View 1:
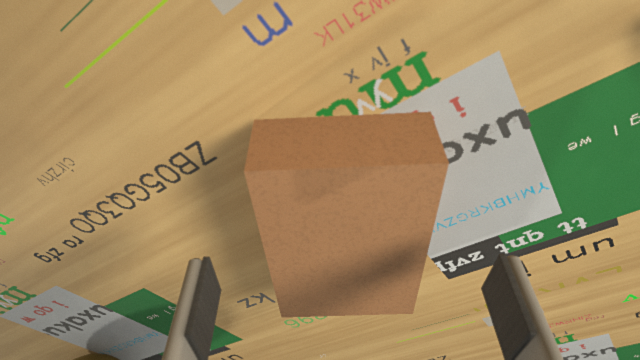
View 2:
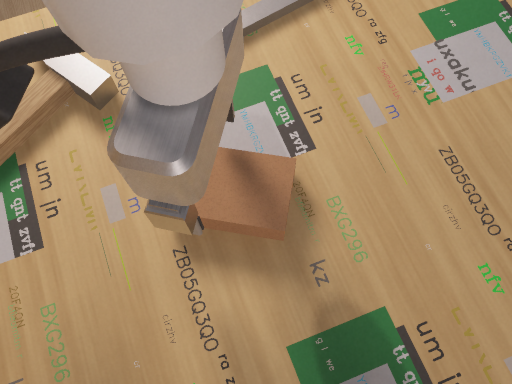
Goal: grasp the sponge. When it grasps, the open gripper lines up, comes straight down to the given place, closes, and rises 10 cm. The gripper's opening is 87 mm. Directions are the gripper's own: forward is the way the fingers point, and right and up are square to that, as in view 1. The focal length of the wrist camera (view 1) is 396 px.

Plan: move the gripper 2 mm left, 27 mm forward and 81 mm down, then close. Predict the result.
The fingers miss it, and close on air.
